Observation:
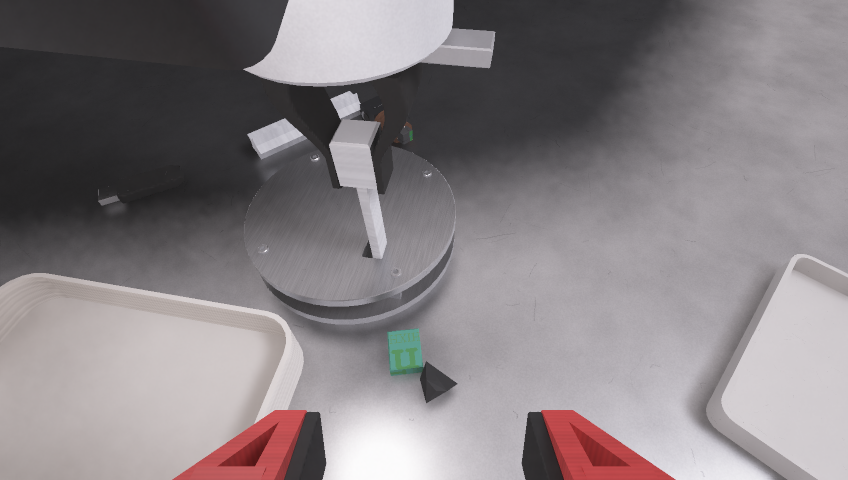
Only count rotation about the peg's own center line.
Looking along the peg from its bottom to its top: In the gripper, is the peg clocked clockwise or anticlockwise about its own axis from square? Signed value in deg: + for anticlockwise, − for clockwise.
0

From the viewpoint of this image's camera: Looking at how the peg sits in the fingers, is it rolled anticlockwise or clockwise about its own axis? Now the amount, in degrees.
0 degrees
